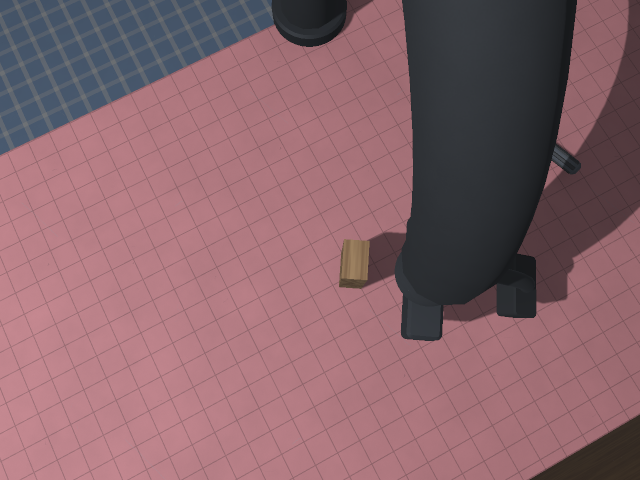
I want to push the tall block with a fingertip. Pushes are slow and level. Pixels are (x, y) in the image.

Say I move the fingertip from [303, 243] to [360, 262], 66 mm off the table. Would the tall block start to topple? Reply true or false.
true
